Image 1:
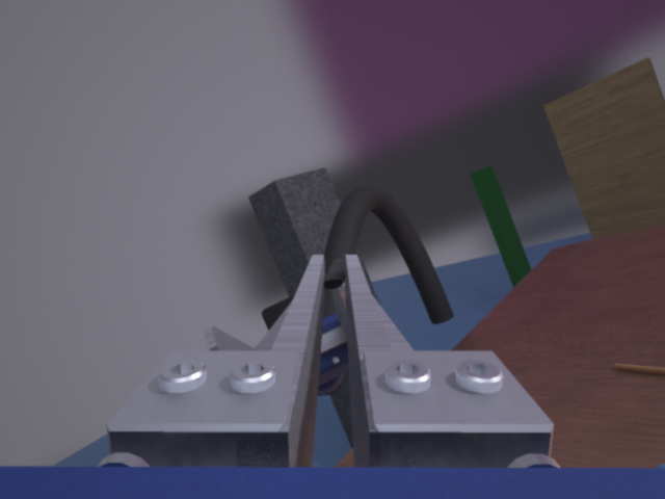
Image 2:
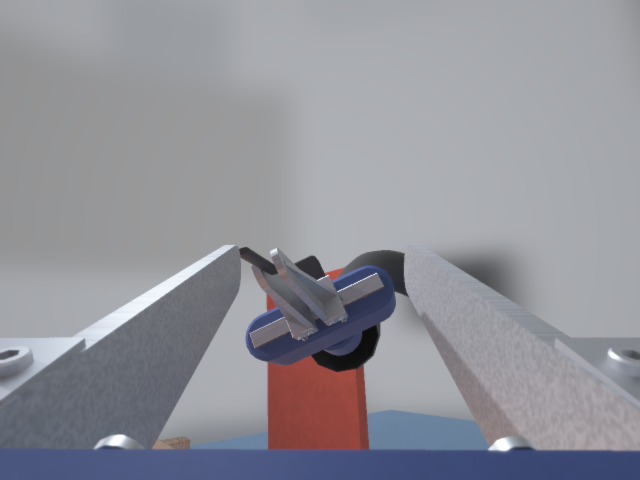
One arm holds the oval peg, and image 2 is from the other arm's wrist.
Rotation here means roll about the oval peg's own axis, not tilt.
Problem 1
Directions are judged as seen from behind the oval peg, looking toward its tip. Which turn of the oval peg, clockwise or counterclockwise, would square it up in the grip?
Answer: clockwise
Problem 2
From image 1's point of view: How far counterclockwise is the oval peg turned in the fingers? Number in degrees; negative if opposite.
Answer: 10
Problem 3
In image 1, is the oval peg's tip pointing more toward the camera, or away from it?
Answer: away
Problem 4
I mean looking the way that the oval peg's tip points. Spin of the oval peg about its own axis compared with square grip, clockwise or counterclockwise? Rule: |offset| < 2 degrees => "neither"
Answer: counterclockwise
